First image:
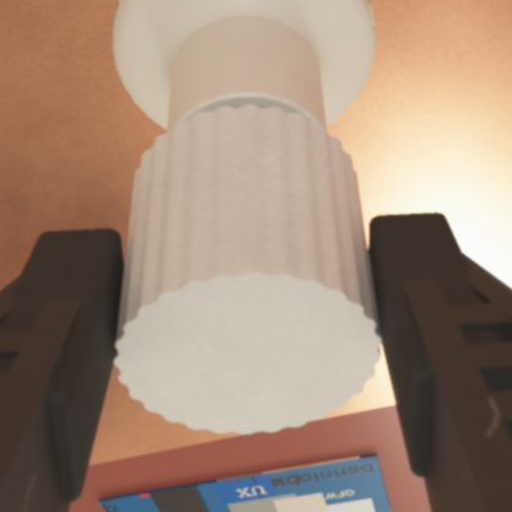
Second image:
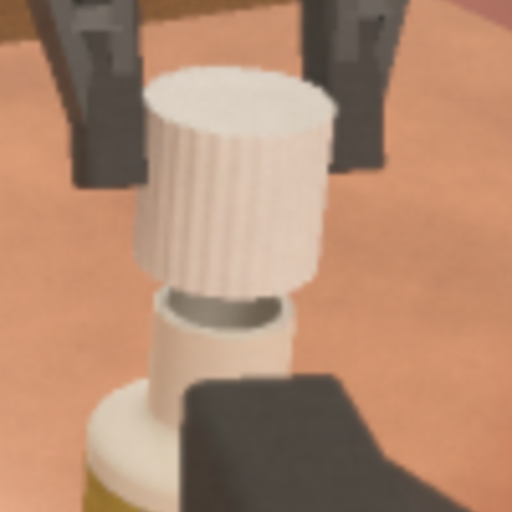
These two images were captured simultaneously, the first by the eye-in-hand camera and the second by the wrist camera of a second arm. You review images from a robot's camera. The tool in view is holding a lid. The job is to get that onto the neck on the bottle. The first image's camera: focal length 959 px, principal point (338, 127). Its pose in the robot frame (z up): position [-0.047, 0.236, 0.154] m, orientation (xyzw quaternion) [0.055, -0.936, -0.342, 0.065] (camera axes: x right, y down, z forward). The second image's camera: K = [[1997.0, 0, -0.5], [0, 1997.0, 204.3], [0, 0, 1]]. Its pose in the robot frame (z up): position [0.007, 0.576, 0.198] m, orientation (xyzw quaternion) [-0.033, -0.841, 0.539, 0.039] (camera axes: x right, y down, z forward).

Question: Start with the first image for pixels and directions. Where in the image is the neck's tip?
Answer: (247, 158)

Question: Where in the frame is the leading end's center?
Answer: (247, 191)

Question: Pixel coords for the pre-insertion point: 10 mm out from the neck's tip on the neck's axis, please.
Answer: (248, 214)

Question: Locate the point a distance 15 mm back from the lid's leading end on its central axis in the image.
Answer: (248, 286)

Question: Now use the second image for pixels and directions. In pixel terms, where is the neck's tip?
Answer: (224, 303)

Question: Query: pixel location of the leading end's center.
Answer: (224, 257)

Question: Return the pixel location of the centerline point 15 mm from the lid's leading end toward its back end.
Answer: (232, 163)

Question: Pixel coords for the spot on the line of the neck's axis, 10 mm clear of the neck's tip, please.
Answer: (229, 242)

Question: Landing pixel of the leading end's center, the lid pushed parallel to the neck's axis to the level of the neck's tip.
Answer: (221, 300)

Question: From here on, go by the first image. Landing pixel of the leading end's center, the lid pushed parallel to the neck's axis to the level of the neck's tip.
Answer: (246, 152)

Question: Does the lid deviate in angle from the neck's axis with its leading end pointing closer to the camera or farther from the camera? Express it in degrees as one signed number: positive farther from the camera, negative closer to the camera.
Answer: 0

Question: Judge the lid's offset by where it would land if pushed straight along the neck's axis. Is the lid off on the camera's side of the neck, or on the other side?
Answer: the camera's side
